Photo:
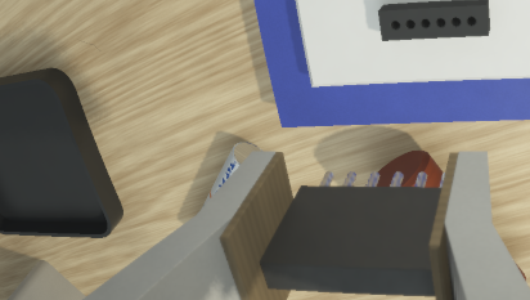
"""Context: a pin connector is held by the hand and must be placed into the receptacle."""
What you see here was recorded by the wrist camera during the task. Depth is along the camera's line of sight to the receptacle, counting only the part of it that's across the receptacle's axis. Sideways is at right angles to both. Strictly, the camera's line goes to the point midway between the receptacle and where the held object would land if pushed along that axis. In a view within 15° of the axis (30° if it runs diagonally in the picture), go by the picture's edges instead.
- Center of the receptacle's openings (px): (432, 23)
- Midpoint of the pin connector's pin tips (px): (386, 175)
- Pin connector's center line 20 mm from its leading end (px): (365, 234)
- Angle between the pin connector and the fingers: 0 degrees
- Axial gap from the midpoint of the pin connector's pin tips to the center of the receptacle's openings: 84.3 mm
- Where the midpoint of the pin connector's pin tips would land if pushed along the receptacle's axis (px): (444, 37)
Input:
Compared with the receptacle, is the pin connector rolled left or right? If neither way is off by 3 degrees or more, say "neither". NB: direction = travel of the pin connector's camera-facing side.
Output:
neither
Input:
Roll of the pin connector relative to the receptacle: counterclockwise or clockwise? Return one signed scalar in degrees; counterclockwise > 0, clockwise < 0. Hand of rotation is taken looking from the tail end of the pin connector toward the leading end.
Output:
-2
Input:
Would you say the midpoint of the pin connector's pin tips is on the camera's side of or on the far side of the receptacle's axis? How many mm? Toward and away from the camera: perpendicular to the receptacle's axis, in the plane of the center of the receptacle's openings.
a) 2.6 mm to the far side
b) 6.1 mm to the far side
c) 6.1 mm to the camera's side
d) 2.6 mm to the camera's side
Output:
a
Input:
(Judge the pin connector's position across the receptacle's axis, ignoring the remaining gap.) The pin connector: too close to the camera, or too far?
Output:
Too far
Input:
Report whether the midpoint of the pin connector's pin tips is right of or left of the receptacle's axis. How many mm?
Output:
5.4 mm right
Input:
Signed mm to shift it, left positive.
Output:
5.4 mm
